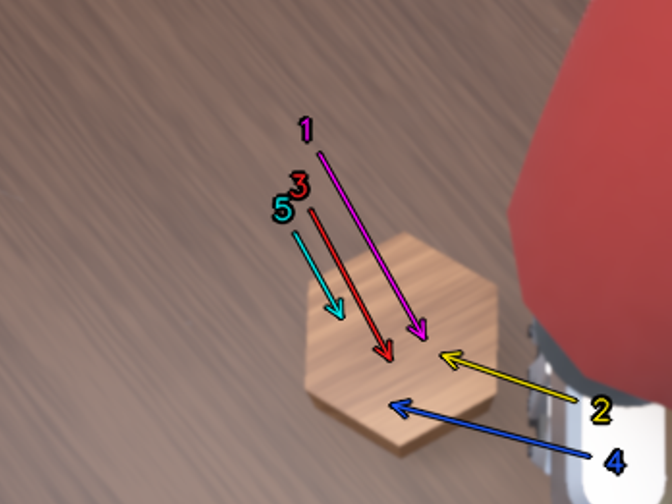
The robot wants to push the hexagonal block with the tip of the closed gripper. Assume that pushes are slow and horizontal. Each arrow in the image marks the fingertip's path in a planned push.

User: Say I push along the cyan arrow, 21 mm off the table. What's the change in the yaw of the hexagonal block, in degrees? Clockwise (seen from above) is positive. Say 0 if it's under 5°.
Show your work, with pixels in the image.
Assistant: The push goes from (295, 233) to (341, 317).
In the image, it goes mostly down.
The center of mass is at (402, 349).
The push's line passes left of the center of mass.
Pushing down, left of the center of mass, turns it counterclockwise.
Answer: -21
